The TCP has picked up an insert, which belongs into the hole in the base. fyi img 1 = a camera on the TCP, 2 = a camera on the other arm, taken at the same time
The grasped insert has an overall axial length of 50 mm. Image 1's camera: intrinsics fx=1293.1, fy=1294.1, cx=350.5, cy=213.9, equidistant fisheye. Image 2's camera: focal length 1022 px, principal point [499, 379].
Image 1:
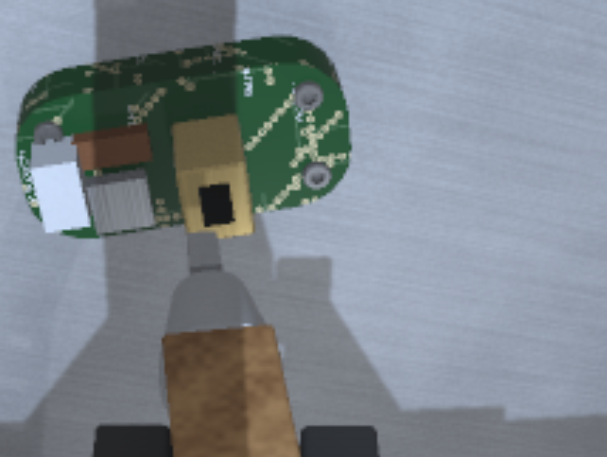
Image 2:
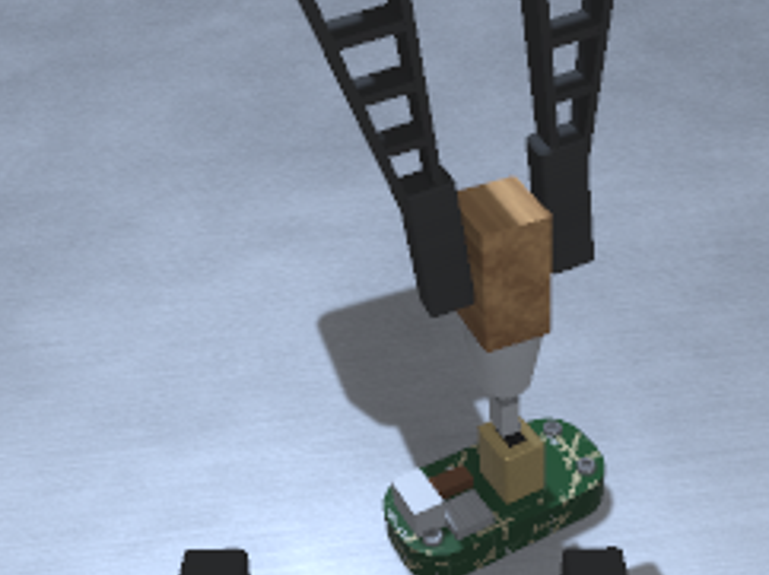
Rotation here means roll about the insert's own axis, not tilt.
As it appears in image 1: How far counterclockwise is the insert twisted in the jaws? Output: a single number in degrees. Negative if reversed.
2
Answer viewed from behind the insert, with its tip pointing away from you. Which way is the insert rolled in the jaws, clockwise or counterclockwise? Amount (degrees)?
2° counterclockwise
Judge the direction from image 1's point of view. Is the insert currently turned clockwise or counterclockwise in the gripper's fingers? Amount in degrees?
2° counterclockwise
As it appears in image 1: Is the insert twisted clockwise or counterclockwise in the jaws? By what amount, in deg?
2° counterclockwise
